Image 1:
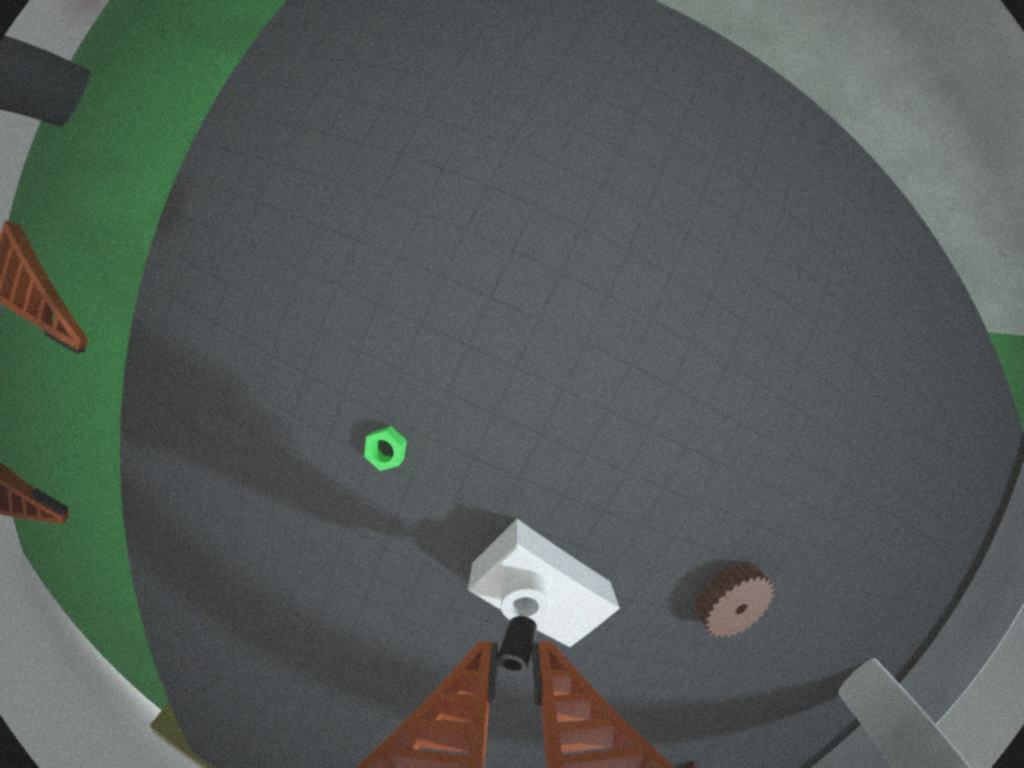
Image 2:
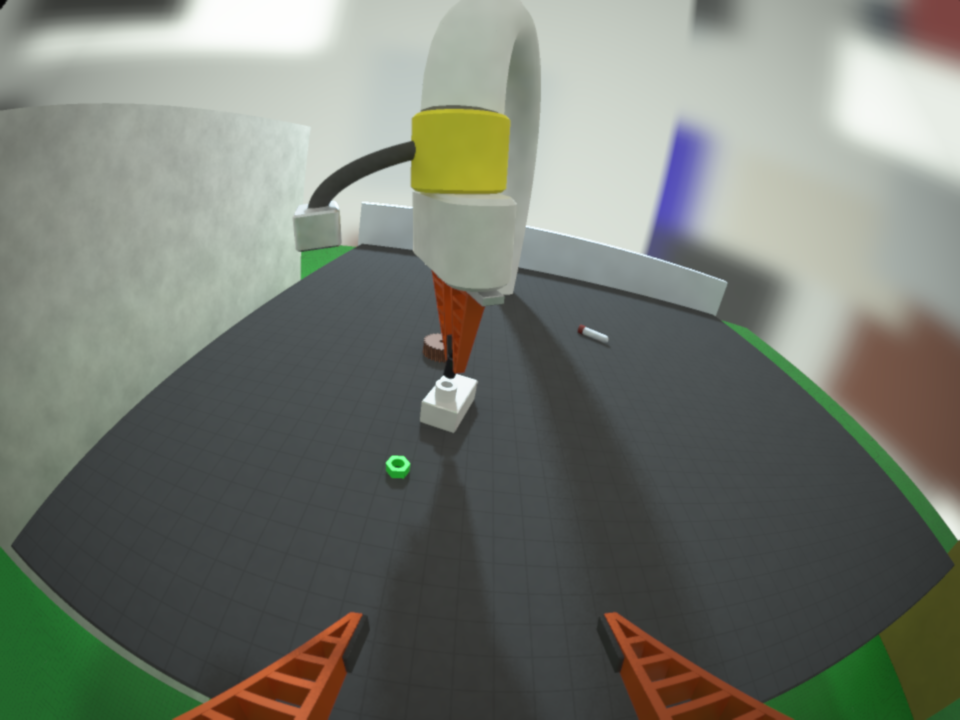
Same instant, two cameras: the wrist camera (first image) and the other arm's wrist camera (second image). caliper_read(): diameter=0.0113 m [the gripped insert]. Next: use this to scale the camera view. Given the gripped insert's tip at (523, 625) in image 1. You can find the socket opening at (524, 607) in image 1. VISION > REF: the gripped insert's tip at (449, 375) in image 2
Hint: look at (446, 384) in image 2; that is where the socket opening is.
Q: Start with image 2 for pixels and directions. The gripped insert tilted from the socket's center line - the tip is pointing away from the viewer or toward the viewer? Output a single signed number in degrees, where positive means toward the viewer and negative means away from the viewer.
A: -10

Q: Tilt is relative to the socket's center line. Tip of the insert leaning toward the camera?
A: No
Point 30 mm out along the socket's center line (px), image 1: (526, 660)
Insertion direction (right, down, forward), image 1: [0.00, -0.14, 0.99]
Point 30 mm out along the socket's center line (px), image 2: (451, 355)
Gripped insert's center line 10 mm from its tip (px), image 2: (451, 366)
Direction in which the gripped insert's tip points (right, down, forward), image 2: [-0.27, 0.75, 0.60]
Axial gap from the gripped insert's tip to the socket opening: 10.5 mm
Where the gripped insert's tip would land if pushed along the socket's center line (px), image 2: (447, 385)
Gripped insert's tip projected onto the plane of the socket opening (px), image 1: (522, 608)
